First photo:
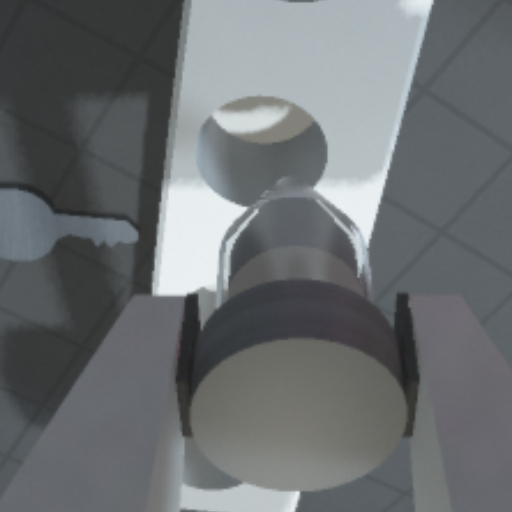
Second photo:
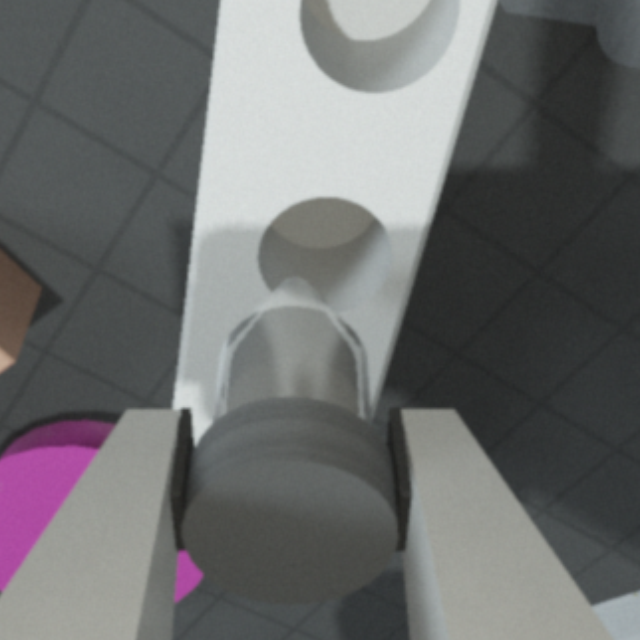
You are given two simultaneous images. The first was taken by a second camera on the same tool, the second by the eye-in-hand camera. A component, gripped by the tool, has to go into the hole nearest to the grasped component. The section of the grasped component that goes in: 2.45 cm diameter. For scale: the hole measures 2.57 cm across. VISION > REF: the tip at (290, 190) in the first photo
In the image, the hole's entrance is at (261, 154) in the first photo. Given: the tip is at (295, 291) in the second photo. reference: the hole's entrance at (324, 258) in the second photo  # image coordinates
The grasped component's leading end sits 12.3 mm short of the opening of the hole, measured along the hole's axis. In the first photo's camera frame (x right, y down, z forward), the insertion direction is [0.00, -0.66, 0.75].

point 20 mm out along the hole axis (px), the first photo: (258, 212)
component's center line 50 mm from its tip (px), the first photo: (297, 375)
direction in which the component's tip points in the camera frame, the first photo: [-0.02, -0.64, 0.77]
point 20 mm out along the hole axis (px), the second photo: (328, 317)
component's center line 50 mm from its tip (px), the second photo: (291, 489)
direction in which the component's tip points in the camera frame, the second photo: [0.02, -0.68, 0.73]
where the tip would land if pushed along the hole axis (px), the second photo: (295, 256)
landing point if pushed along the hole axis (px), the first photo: (290, 155)
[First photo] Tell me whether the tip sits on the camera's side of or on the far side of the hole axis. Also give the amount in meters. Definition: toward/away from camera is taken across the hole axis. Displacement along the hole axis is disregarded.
0.000 m
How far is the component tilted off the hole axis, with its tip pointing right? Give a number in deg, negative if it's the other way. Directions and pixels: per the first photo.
-1.1
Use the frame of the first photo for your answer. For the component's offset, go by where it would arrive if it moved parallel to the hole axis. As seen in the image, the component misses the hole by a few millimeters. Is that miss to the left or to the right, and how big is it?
To the right, 6 mm
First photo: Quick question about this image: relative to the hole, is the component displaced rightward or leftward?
It's displaced rightward.
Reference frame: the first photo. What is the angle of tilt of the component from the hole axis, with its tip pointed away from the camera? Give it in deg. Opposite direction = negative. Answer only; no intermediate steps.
1.6
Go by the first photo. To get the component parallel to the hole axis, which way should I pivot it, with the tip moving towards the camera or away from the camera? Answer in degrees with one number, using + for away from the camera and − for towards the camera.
-1.6
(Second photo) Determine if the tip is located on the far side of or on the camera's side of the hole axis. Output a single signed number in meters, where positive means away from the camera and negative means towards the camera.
-0.001
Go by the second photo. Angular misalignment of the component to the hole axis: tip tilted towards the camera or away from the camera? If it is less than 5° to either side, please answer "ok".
ok
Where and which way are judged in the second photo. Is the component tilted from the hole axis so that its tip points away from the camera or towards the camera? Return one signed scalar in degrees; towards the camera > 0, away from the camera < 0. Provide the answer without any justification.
1.5
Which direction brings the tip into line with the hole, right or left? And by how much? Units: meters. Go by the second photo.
right, 0.006 m
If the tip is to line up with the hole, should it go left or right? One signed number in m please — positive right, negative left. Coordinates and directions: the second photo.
0.006
